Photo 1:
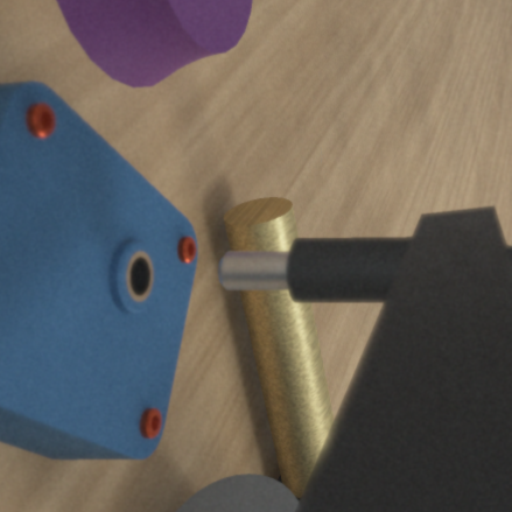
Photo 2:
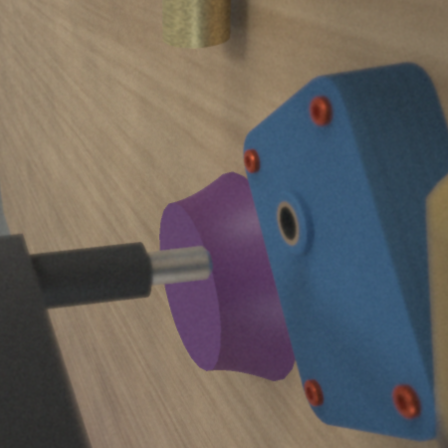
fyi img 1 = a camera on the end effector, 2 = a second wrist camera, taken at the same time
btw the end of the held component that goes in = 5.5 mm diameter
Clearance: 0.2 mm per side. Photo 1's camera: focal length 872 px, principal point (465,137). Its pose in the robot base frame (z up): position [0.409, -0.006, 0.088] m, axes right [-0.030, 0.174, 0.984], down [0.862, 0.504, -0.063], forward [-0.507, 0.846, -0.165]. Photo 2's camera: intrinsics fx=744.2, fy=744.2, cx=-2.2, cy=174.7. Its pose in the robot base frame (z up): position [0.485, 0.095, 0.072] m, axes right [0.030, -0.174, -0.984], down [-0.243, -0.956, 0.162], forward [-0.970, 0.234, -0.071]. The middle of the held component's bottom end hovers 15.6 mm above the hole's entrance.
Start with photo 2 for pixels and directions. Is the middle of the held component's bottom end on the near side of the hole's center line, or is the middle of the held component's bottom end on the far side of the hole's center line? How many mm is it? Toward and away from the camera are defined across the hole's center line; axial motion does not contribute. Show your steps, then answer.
Photo 2: tip at (208,262), hole at (288,223)
Photo 1: tip at (223,270), hole at (140,276)
Let g be the gap along the axis, d the offset away from photo 2's camera, and s the offset downward in photo 2
s ≈ 4.1 mm
In photo 2 it looks 13.5 mm out along the axis: 0.91 g + 0.41 d - 0.01 s = 13.5
In photo 1 it looks -0.3 mm across the axis (down is positive): -0.88 d - 0.47 s = -0.3
Solving: g = 15.7 mm, d = -1.8 mm
Answer: Near side, 1.8 mm

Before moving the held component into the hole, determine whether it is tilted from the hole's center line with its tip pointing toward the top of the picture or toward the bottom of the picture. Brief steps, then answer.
Tip at (208,262)
20 mm back along its center line: (90,275)
If it were straight, that would be at (91,282)
The difference has a component of 7.1 px toward the top of the picture
At about 6.15 px/mm, that's 7.1 / 6.15 = 1.2 mm
Its tail end leans asin(1.2 / 20) = 3° that way, so its tip points toward the bottom of the picture
Answer: Down
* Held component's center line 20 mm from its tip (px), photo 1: (358,269)
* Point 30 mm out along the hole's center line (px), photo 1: (328,268)
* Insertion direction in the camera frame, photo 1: [-0.98, 0.06, 0.17]
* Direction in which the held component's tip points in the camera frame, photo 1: [-0.99, 0.02, 0.12]
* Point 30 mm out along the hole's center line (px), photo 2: (117,253)
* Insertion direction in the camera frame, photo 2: [0.98, -0.16, 0.07]
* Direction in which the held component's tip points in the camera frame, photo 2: [0.99, -0.10, 0.07]
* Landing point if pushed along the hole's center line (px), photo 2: (298,246)
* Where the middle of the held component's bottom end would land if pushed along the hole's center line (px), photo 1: (124,274)

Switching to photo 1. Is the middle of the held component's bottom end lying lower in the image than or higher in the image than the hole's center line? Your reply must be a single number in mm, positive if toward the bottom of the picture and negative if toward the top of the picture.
-0.3
